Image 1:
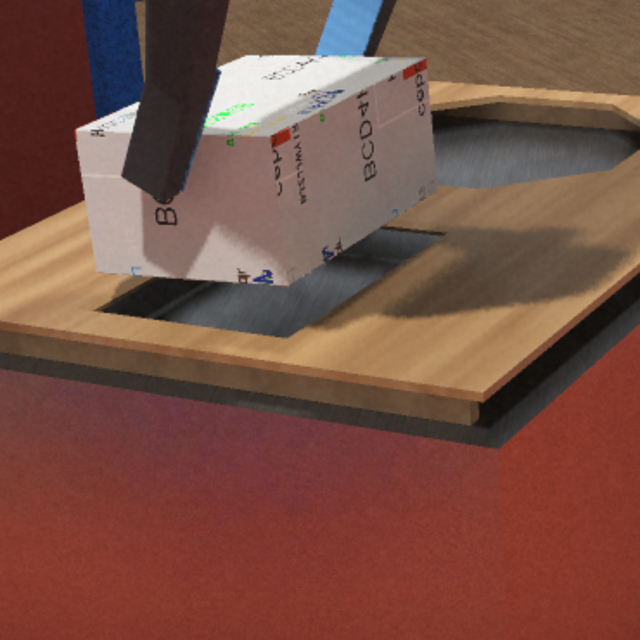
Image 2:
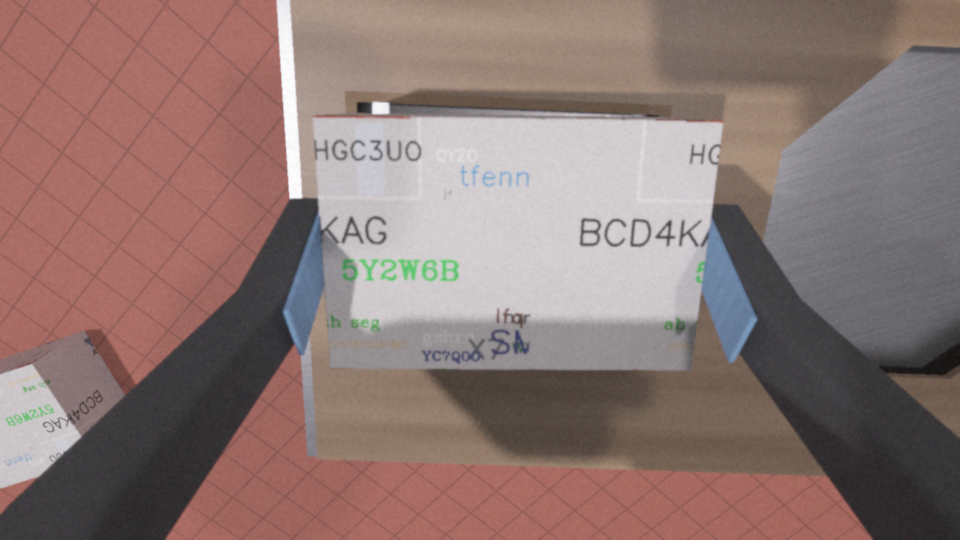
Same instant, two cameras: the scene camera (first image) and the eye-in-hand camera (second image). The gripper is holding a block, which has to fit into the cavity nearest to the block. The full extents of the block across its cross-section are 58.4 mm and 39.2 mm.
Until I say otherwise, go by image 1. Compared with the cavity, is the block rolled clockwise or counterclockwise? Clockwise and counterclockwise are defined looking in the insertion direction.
Counterclockwise

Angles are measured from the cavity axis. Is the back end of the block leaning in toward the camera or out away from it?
away

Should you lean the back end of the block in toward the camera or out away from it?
toward

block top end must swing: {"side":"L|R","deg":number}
{"side":"R","deg":2}

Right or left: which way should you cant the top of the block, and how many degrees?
Right, 2 degrees

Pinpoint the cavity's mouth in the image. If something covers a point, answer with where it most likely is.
[276, 266]

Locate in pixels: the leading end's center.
[274, 230]

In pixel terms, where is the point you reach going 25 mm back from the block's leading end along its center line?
[258, 97]

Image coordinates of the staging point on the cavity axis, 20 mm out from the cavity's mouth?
[267, 162]

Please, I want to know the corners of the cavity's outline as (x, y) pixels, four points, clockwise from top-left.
[91, 306], [268, 209], [447, 228], [286, 334]

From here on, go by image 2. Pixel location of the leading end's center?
[505, 218]

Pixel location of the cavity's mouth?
[503, 210]

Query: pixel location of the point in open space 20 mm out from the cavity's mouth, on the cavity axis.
[507, 236]

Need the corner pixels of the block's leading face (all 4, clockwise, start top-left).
[350, 113], [664, 116], [644, 313], [360, 311]

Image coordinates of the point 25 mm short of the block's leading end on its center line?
[514, 250]

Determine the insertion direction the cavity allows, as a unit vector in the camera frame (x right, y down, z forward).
[0.00, -0.32, 0.95]

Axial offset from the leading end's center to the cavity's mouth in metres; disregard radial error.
0.0069 m

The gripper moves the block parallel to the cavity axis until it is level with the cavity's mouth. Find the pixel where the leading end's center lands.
[503, 211]

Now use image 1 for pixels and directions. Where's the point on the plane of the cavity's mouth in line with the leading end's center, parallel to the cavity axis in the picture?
[277, 265]

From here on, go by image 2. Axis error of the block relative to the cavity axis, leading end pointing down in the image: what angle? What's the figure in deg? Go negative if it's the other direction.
2
